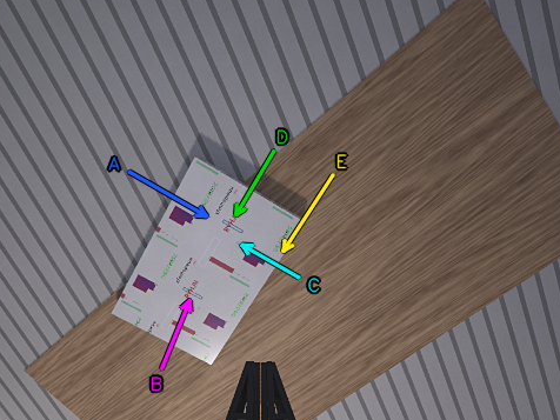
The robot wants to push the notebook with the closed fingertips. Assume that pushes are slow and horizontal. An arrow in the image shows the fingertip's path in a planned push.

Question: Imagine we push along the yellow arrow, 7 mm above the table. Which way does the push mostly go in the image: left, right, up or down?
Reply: down

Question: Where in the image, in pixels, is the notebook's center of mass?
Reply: [205, 266]

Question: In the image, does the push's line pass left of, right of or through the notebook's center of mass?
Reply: Right of it

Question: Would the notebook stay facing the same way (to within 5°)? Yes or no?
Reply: No
